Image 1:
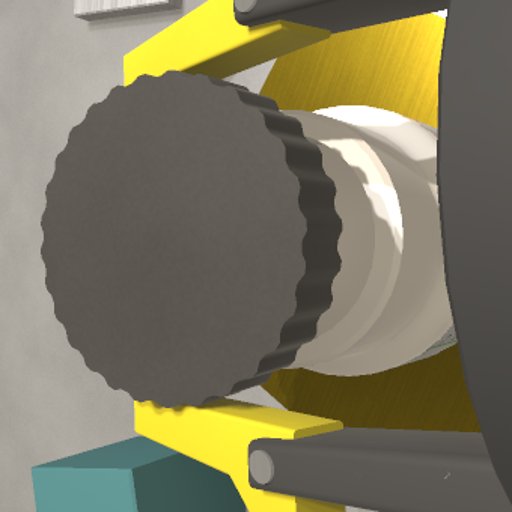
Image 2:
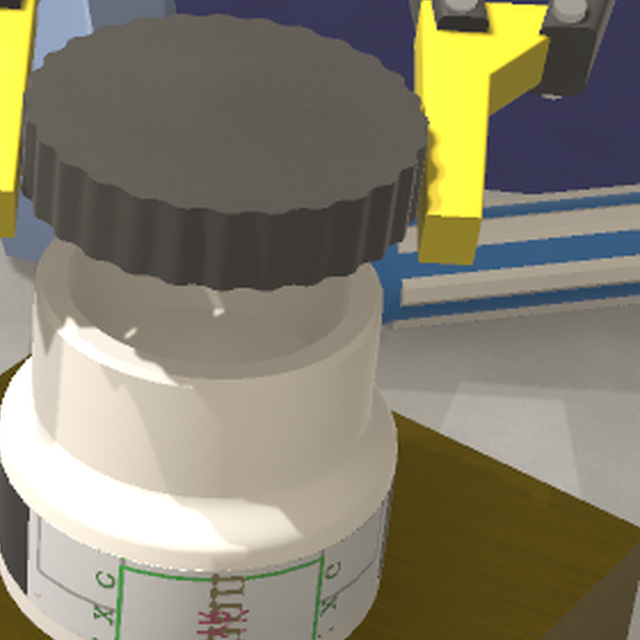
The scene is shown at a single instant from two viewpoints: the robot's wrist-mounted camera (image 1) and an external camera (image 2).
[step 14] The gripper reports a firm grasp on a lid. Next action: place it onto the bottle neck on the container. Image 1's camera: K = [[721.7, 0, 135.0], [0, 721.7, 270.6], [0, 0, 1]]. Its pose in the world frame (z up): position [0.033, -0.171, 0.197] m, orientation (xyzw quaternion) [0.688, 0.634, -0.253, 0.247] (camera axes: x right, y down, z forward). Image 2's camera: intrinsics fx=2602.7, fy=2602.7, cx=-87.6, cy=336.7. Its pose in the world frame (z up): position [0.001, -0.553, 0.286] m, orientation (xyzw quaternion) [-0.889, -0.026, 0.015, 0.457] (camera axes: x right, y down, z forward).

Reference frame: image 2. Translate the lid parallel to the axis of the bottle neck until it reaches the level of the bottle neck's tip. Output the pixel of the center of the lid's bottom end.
[208, 296]
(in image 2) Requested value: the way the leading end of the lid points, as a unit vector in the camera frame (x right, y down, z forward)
[-0.03, 0.82, 0.57]
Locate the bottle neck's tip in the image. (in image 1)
[272, 240]
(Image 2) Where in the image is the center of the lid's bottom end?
[217, 181]
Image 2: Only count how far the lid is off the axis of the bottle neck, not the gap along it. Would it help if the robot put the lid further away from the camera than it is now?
Yes
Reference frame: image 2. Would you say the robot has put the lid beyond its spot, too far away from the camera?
No
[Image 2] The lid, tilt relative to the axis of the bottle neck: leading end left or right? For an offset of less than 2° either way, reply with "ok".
ok
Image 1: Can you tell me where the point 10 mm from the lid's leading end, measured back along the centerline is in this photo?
[160, 241]
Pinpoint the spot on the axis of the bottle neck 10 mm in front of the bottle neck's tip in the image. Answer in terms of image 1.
[243, 239]
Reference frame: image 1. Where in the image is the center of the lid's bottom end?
[195, 240]
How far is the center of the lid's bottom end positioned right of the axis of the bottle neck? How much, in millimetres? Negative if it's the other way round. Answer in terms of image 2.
0.2
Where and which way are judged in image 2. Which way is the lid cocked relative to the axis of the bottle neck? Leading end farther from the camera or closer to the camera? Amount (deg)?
1.2° closer
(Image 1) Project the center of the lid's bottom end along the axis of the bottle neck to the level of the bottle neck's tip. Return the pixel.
[254, 241]
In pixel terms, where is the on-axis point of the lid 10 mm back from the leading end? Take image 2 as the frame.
[224, 118]
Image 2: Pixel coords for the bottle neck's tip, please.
[208, 280]
